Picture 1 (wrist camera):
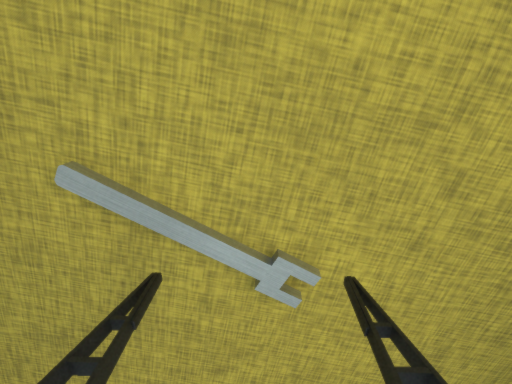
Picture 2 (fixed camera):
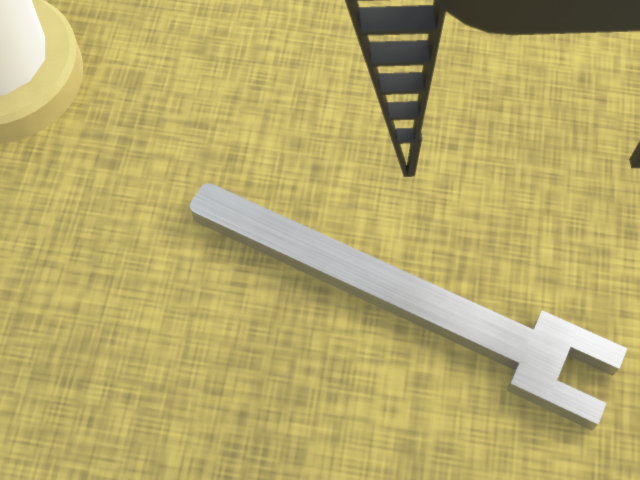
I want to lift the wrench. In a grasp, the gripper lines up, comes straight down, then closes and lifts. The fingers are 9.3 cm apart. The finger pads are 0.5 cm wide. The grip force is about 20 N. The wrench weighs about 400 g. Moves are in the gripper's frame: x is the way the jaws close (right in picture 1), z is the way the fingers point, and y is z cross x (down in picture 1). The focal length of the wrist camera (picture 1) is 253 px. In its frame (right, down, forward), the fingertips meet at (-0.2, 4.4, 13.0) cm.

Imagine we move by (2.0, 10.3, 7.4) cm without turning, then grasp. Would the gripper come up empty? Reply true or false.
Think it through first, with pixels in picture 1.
Open fingertips: (228, 310) and (327, 312)
Their height above the table: 0.7 cm
Way in: clear.
Between the pads: nothing. They close 0.7 cm to the side of it.
Answer: true

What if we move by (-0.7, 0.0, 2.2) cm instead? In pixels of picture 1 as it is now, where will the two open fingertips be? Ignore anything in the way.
(164, 251) and (320, 253)
